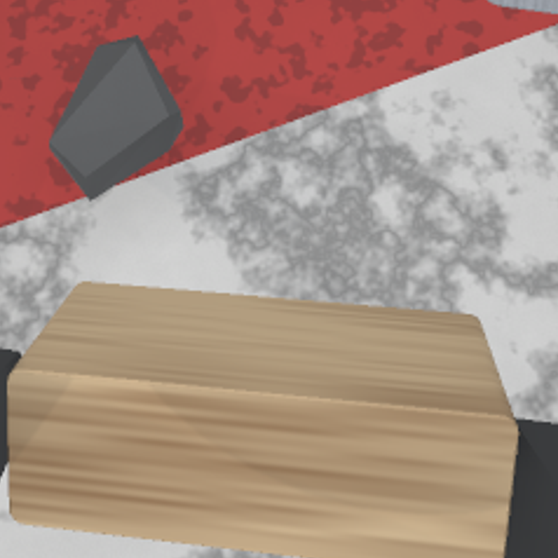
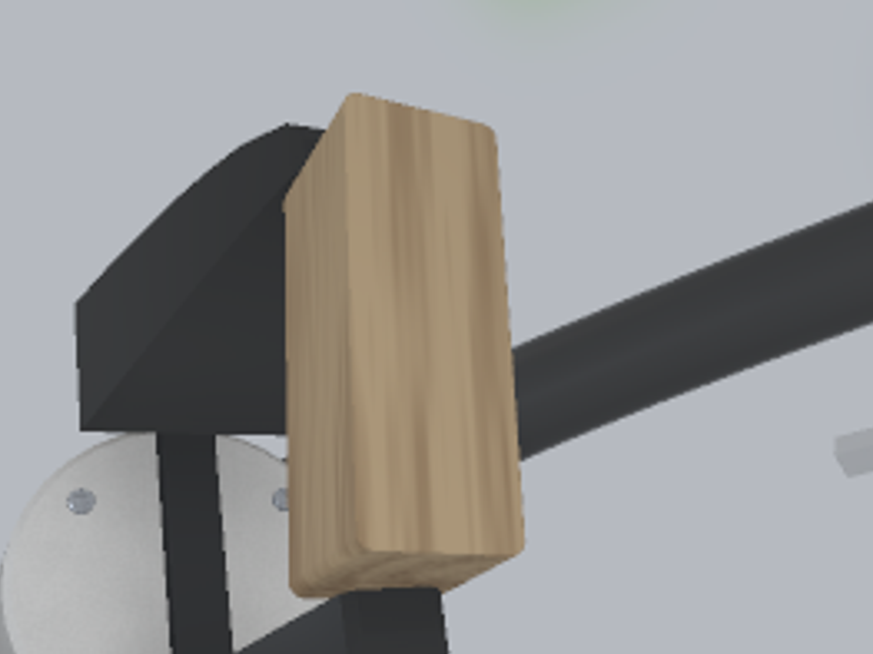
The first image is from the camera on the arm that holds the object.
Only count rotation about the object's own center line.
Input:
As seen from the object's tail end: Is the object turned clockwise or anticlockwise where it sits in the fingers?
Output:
anticlockwise

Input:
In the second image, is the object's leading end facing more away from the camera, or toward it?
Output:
toward
